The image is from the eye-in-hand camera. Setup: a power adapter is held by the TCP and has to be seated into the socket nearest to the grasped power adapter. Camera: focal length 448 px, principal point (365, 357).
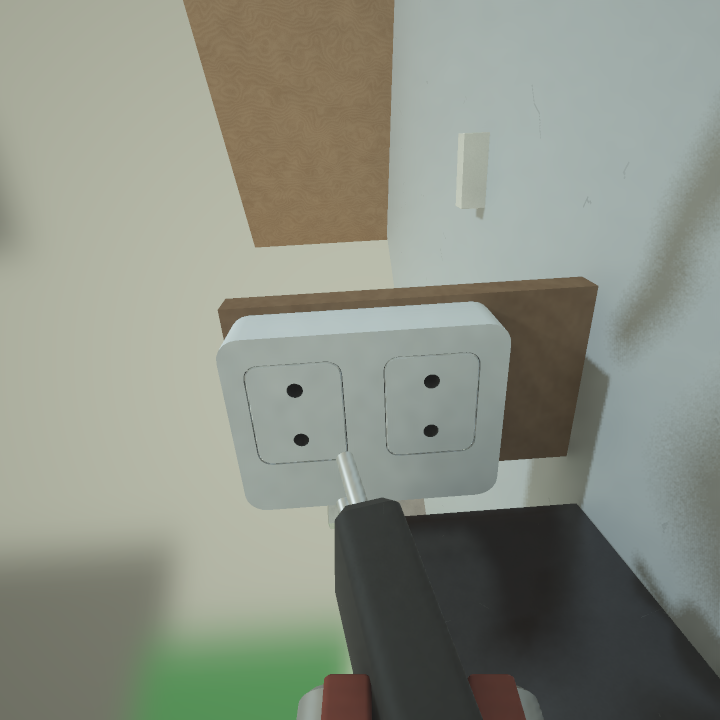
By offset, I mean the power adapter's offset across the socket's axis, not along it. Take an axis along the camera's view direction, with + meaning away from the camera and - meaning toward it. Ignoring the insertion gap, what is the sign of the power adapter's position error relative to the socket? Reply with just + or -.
-
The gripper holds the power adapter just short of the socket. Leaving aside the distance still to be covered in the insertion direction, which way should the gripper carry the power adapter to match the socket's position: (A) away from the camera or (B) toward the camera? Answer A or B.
A
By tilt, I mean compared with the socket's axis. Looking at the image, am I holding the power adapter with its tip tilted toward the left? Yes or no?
Yes
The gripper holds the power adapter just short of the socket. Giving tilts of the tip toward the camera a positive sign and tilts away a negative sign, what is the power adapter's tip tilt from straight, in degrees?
+12°
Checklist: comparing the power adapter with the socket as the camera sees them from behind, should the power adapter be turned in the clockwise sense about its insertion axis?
No
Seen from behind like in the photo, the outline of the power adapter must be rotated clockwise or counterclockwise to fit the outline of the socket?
counterclockwise
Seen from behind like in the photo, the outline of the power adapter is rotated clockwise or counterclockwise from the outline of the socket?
clockwise
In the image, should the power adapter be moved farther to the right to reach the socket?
No
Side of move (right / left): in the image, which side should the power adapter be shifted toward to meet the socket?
Left
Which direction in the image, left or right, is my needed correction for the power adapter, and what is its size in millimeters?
Left, 14 mm
